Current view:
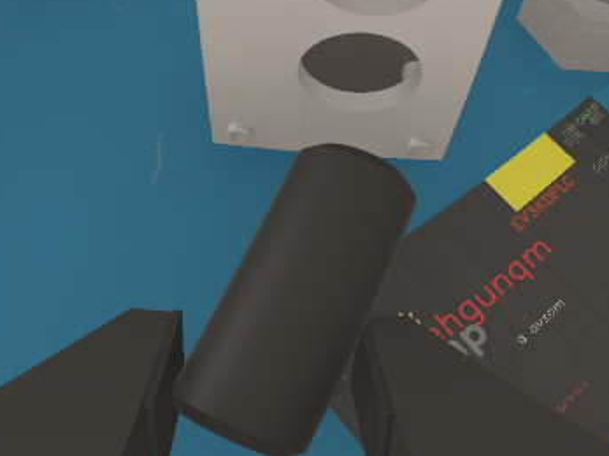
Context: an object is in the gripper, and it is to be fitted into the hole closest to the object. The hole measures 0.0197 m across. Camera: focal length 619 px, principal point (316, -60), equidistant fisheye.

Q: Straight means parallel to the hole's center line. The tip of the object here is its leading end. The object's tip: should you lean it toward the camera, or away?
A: away

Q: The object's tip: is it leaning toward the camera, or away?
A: toward

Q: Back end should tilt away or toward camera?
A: toward

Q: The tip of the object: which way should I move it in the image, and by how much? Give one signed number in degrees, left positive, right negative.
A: 21°

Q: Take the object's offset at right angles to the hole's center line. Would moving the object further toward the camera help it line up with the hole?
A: Yes
